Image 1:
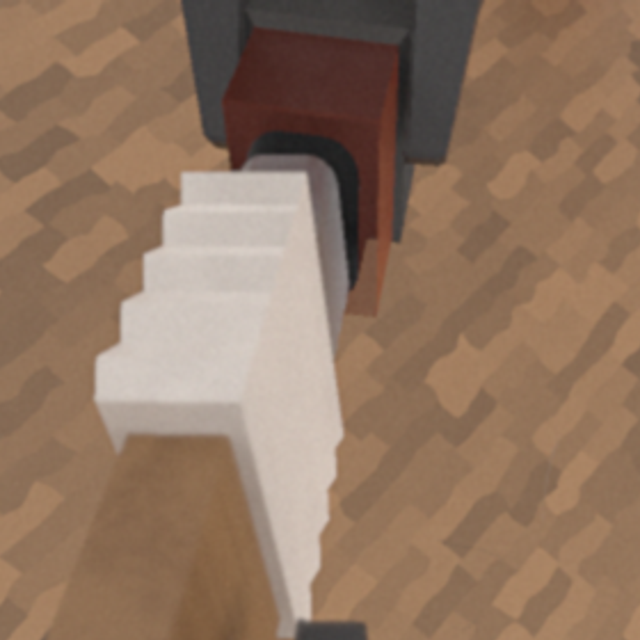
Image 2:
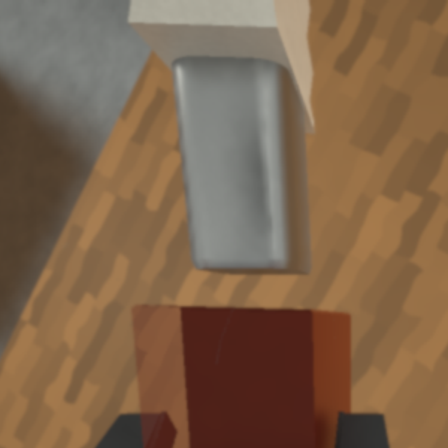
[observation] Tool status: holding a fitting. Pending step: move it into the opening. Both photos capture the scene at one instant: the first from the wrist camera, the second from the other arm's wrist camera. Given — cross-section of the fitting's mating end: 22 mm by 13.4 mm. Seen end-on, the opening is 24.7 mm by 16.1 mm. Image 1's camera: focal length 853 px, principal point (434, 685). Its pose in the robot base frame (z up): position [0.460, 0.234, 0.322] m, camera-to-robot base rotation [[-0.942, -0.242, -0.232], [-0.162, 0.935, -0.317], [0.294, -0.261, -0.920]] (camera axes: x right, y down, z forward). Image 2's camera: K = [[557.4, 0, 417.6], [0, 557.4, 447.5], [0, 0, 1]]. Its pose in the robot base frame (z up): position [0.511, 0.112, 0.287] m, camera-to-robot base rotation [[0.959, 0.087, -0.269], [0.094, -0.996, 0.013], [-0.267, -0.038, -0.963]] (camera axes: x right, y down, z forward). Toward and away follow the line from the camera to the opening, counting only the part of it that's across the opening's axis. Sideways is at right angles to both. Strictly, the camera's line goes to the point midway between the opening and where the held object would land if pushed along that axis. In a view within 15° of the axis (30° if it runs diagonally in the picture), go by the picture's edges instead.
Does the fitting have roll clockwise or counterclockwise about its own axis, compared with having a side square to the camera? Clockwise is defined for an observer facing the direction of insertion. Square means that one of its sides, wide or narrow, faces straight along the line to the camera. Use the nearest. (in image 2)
Clockwise
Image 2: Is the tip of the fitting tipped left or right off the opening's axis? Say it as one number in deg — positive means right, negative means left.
2
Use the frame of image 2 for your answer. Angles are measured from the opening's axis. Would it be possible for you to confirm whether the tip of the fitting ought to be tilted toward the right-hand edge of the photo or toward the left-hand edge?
It ought to be tilted toward the left-hand edge.
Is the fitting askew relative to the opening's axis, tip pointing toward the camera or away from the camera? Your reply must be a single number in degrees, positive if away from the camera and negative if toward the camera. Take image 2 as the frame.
2
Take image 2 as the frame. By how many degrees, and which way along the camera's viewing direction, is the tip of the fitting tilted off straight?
2° away from the camera
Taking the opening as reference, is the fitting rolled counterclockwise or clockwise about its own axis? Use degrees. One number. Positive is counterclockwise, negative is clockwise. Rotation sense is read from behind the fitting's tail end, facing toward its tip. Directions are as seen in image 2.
6
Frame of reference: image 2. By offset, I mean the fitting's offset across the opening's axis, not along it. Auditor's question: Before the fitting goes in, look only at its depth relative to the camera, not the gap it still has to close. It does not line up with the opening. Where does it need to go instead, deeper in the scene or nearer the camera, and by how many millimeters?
Deeper in the scene, 1.1 mm
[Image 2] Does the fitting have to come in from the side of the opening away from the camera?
No
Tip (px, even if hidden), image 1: (298, 232)
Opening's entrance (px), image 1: (306, 221)
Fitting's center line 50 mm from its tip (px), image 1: (233, 462)
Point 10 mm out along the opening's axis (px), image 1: (294, 259)
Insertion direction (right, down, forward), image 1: [0.09, -0.84, 0.53]
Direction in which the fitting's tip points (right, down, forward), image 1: [0.06, -0.82, 0.56]
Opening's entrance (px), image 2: (260, 309)
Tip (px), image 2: (258, 272)
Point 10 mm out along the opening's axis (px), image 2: (257, 236)
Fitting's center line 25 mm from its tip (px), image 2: (243, 69)
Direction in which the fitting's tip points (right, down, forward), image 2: [0.00, 0.97, 0.26]
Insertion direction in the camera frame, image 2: [-0.03, 0.97, 0.22]
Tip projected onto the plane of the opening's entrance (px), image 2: (259, 309)
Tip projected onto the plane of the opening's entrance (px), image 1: (304, 213)
